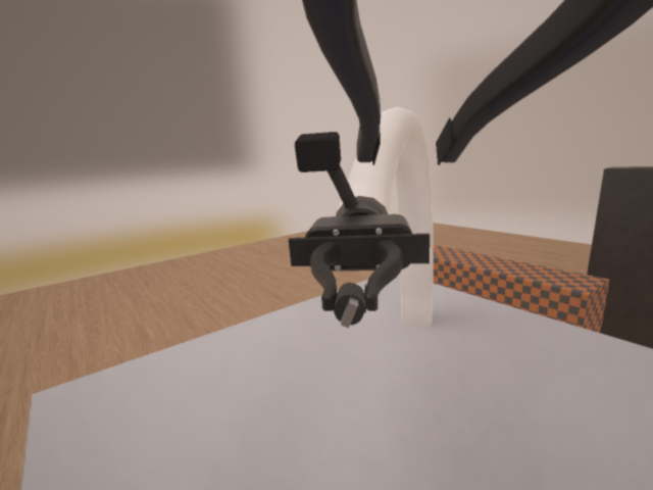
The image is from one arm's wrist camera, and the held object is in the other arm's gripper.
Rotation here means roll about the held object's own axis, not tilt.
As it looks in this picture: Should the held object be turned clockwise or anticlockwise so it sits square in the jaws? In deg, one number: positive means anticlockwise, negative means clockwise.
23

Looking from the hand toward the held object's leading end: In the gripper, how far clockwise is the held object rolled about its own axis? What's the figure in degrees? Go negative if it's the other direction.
-23
